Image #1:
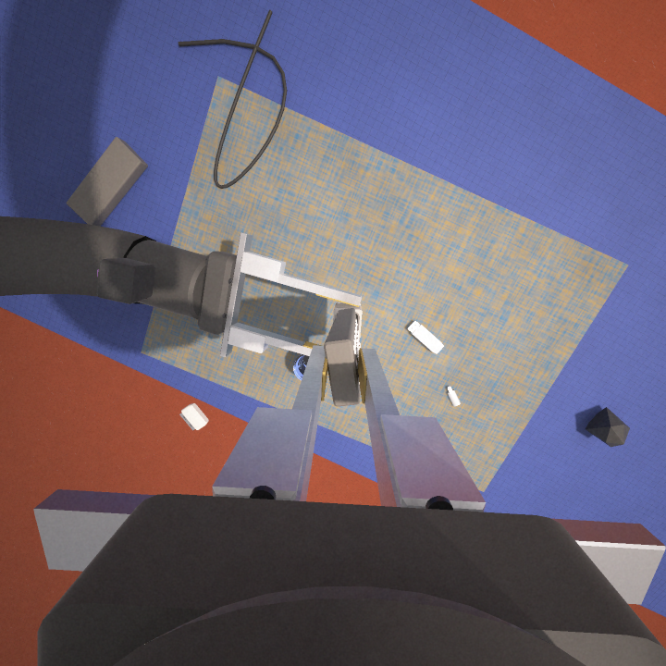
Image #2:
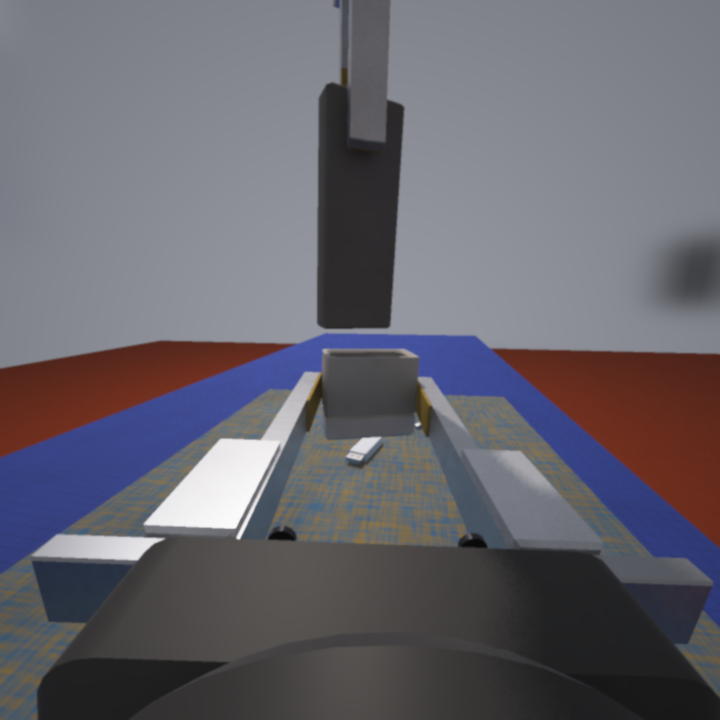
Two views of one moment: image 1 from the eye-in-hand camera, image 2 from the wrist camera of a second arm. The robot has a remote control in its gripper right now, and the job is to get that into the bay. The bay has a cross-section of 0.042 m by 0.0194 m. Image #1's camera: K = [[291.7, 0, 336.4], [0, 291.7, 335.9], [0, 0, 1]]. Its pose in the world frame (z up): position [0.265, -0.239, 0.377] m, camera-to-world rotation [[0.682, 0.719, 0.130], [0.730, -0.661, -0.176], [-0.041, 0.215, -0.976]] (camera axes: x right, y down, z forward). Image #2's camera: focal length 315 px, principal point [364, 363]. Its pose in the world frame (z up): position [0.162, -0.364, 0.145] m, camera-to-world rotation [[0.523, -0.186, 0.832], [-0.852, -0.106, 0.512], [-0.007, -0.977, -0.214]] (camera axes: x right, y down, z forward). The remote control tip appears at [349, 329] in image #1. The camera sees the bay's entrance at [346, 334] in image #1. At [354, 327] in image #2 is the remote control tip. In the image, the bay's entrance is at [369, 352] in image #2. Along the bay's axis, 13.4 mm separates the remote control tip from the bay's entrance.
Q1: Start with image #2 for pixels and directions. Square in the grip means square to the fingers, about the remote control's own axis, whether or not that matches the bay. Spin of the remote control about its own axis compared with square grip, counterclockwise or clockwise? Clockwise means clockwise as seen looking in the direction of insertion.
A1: counterclockwise
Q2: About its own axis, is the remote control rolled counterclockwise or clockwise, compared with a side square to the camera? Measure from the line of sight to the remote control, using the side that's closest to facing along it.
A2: counterclockwise
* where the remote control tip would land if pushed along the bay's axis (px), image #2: [353, 352]
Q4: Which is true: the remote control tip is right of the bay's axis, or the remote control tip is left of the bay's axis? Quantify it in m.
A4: left, 0.0086 m
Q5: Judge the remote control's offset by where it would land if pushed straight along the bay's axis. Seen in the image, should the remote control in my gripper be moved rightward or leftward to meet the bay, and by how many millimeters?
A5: Rightward, 8.6 mm
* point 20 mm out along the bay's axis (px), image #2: [370, 315]
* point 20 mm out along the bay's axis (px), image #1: [345, 340]
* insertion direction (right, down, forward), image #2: [-0.03, 0.98, 0.21]
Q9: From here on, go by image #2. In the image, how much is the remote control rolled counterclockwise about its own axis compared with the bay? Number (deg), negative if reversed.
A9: +12
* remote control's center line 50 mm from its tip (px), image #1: [346, 346]
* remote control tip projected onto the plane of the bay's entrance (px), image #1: [349, 326]
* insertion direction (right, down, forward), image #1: [0.05, -0.26, 0.97]
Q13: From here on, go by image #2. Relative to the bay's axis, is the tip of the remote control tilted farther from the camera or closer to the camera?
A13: farther
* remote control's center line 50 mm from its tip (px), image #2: [357, 225]
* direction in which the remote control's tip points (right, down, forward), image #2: [-0.04, 0.97, 0.24]
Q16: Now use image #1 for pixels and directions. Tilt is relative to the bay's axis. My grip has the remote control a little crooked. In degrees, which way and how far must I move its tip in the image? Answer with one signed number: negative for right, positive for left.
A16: 2°
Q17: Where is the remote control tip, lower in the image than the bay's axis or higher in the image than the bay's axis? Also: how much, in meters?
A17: higher, 0.0081 m
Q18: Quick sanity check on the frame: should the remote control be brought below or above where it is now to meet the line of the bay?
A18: Below
